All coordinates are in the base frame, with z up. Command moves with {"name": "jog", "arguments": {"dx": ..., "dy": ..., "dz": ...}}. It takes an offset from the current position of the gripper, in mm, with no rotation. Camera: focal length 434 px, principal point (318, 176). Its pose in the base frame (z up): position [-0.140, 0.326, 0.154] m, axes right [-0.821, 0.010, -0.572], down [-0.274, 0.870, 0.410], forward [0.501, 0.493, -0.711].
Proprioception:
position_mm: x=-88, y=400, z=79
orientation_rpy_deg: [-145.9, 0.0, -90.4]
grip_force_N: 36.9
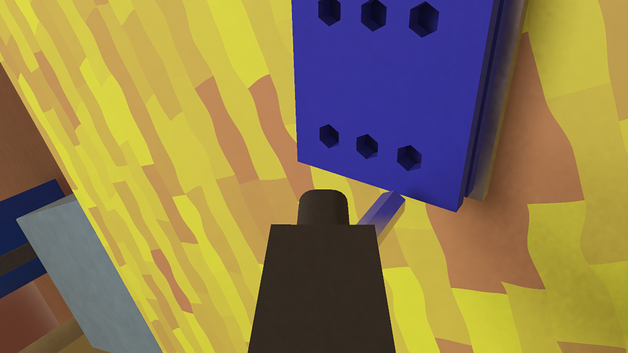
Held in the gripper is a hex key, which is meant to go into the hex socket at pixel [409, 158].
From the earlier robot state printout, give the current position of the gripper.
x=-88, y=400, z=79

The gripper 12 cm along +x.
{"name": "jog", "arguments": {"dx": 120, "dy": 0, "dz": 0}}
